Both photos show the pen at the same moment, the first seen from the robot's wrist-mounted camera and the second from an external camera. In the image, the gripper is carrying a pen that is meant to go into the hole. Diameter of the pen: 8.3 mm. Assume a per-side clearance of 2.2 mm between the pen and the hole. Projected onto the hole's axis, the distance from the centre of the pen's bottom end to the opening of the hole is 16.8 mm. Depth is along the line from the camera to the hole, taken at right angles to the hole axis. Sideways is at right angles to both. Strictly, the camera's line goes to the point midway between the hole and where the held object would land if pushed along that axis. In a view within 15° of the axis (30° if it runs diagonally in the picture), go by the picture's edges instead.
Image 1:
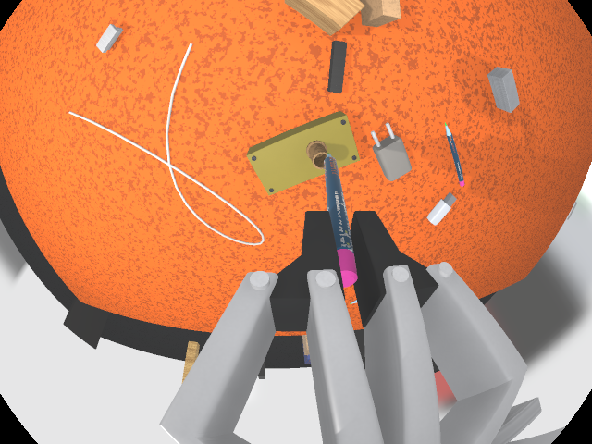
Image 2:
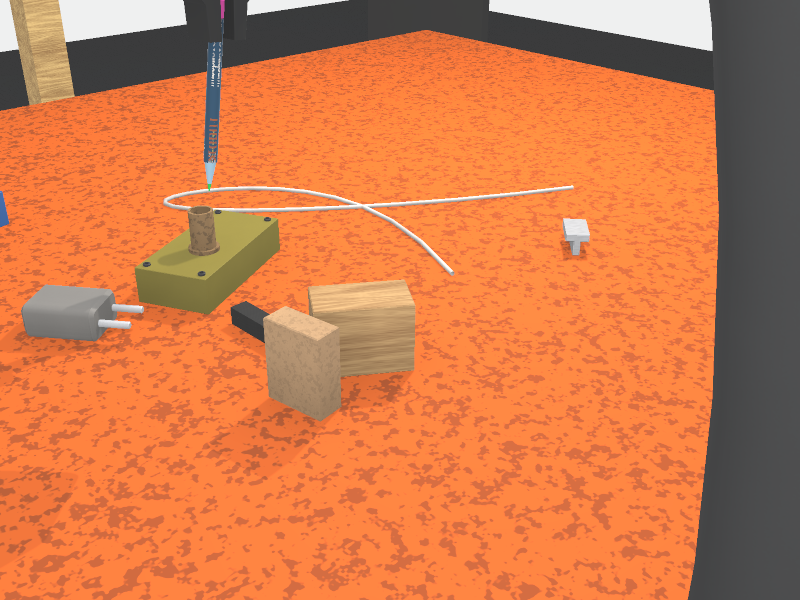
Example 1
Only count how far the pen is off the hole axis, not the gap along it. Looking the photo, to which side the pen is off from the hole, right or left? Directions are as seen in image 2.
Right

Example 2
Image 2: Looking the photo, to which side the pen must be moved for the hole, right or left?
Left

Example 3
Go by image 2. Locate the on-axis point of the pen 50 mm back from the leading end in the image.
x=212, y=108

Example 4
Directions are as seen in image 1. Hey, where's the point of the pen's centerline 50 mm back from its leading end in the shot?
x=333, y=184

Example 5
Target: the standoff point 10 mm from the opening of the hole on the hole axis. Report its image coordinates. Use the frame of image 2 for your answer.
x=198, y=195

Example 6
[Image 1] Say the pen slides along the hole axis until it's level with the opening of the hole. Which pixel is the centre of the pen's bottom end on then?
x=324, y=146

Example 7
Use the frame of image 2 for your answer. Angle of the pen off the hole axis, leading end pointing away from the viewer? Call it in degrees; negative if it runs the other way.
-5

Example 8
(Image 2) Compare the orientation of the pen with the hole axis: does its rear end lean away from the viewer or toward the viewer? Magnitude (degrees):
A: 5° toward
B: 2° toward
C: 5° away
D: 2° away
C

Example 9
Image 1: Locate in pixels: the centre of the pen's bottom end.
x=328, y=153

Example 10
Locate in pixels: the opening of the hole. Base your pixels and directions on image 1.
x=321, y=160

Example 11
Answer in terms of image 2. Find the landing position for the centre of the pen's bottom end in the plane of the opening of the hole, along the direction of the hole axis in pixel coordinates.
x=211, y=216

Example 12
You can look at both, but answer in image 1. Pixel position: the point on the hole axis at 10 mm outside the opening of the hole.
x=324, y=165

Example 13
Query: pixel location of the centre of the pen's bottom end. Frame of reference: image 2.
x=209, y=190

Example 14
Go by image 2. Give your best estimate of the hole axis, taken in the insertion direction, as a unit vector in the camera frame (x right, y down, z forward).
[-0.01, 0.88, 0.47]

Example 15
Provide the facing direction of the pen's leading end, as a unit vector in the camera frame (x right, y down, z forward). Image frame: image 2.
[-0.12, 0.92, 0.36]

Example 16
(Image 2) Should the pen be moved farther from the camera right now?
Yes

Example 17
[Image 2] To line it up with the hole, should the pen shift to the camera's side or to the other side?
the other side

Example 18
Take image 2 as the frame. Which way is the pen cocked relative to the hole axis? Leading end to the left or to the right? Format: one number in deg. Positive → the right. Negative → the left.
-8

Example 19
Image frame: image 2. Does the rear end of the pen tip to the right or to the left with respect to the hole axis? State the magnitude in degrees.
right, 8°

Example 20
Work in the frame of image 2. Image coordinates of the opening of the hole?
x=200, y=210

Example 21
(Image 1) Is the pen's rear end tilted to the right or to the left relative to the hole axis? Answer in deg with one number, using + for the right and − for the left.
-8
